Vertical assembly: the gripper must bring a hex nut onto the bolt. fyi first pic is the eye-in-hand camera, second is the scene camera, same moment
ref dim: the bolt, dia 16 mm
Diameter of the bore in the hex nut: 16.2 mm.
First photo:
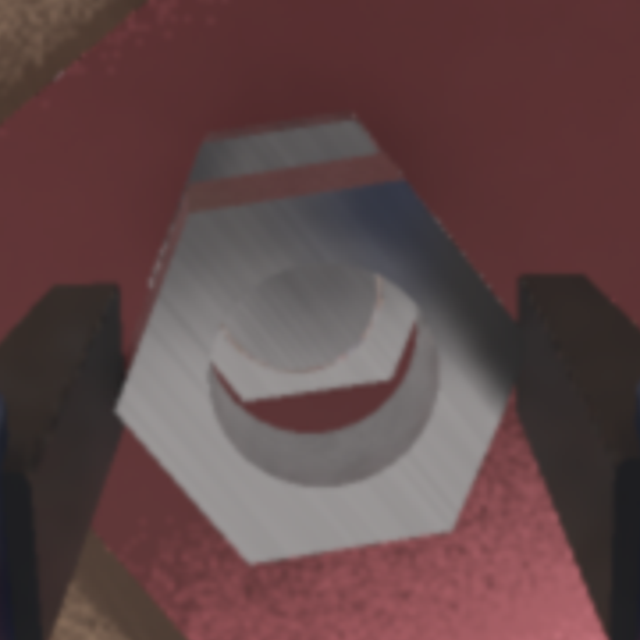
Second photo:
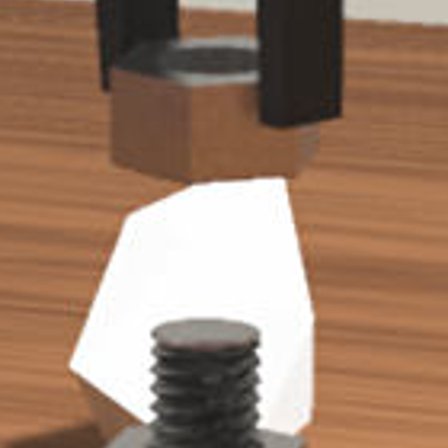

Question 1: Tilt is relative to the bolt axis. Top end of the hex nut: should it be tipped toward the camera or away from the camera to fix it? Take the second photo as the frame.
away
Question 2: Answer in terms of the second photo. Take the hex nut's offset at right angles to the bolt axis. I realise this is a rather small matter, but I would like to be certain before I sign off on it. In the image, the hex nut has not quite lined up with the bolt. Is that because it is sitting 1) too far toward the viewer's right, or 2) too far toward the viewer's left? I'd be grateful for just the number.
1
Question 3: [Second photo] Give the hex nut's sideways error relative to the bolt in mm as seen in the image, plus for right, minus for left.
+1.3 mm
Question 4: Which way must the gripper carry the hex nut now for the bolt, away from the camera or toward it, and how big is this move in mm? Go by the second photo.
Away from the camera, 0.8 mm.
